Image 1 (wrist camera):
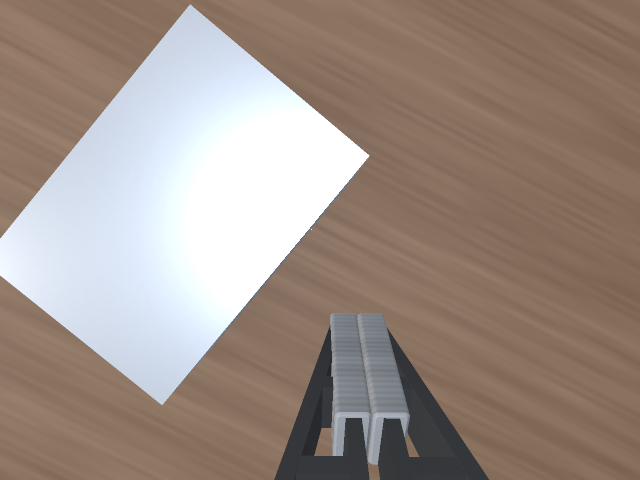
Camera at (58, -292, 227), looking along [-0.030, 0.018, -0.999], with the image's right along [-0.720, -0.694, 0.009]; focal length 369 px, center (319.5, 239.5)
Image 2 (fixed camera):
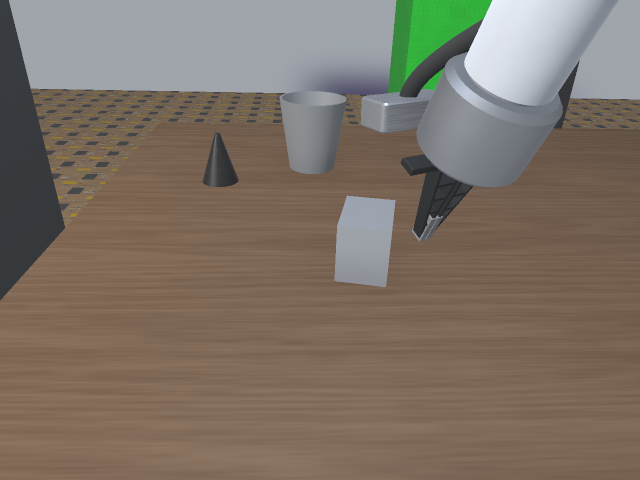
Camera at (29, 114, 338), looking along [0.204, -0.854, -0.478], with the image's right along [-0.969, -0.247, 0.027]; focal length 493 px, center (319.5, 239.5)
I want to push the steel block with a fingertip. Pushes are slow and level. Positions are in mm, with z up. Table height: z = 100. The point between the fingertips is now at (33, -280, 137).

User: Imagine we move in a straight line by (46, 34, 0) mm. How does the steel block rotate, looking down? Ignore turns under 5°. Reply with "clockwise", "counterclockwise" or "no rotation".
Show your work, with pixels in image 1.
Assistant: The push goes from (355, 334) to (122, 306).
In image 1, it goes mostly left.
The center of mass is at (214, 213). Projected to the push's height, it's at (202, 211).
The push's line passes below the center of mass.
Pushing left, below the center of mass, turns it clockwise.
Answer: clockwise
